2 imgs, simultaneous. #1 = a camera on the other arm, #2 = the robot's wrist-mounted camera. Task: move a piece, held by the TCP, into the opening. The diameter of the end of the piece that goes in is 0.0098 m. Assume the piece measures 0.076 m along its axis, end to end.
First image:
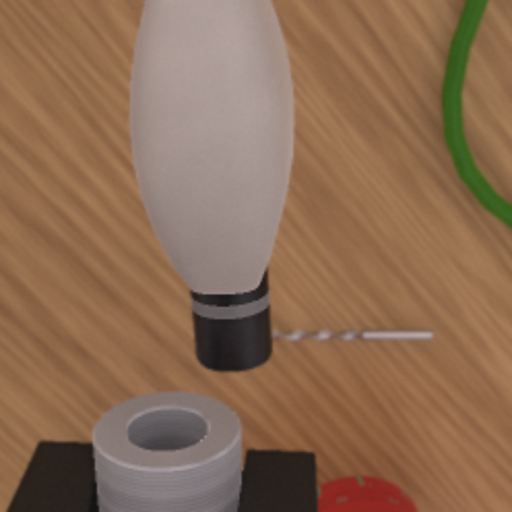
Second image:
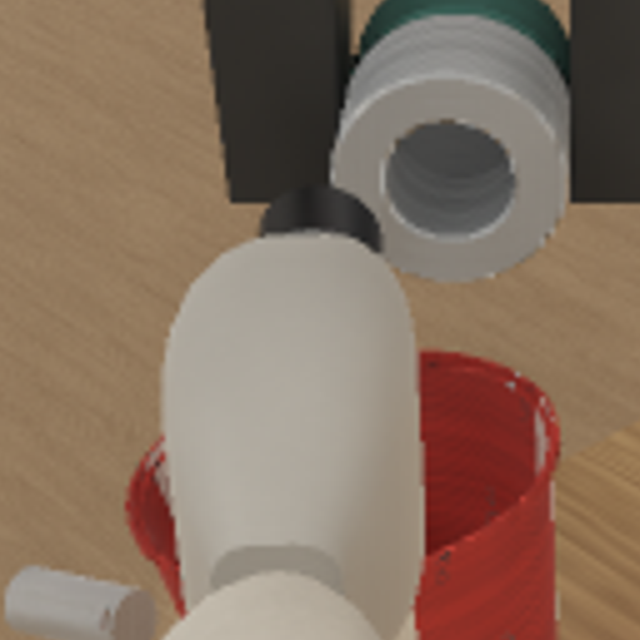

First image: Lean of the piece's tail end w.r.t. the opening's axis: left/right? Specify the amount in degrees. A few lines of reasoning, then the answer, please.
Tip at [234, 355]
30 mm back along its center line: [217, 122]
If it were straight, that would be at [230, 125]
The difference has a component of 12.6 px left
At about 8.67 px/mm, that's 12.6 / 8.67 = 1.5 mm
Its tail end leans asin(1.5 / 30) = 3° that way, so its tip points right
Answer: Left, 3°
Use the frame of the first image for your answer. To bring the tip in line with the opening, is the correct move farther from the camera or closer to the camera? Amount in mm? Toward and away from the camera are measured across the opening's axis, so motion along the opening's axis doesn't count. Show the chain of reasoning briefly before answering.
The first image: tip at [234, 355], opening at [167, 427]
The second image: tip at [319, 236], opening at [449, 182]
Let g be the gap along the axis, d the offset away from the first image's camera, and s the offset to the right in the first image
s ≈ 9.0 mm
In the first image it looks 8.4 mm out along the axis: 0.85 g + 0.53 d - 0.02 s = 8.4
In the second image it looks 5.7 mm out along the axis: 0.46 g + 0.84 d + 0.29 s = 5.7
Solving: g = 11.8 mm, d = -2.8 mm
Answer: Farther, 2.8 mm
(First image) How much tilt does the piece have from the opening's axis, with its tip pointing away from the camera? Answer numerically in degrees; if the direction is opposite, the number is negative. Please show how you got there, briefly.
Tip at [234, 355]
30 mm back along its center line: [217, 122]
If it were straight, that would be at [230, 125]
The difference has a component of 3.4 px farther from the camera
At about 2.47 px/mm, that's 3.4 / 2.47 = 1.4 mm
Its tail end leans asin(1.4 / 30) = 3° that way, so its tip points closer to the camera
Answer: -3
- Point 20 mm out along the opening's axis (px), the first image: [160, 290]
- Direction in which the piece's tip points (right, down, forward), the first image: [0.04, 0.91, 0.40]
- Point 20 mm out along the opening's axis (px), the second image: [431, 301]
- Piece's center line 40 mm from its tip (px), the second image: [289, 541]
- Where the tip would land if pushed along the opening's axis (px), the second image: [335, 168]
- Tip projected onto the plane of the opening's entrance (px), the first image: [236, 435]
